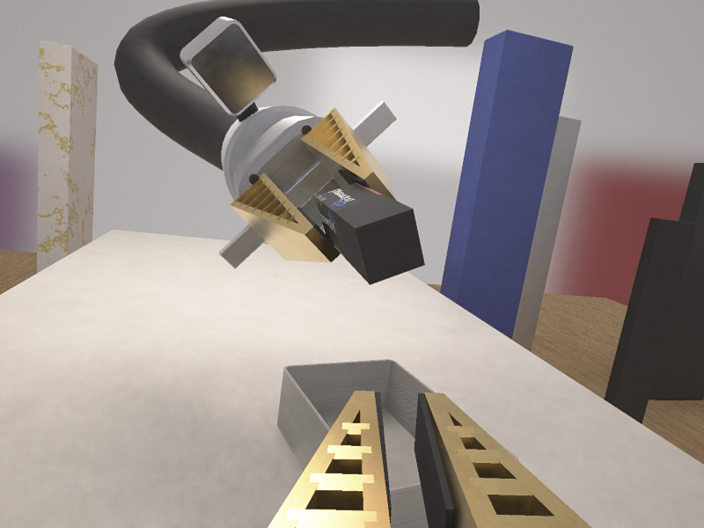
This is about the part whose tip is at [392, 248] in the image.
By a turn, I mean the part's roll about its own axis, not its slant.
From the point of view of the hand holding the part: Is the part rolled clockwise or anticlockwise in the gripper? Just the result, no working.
anticlockwise
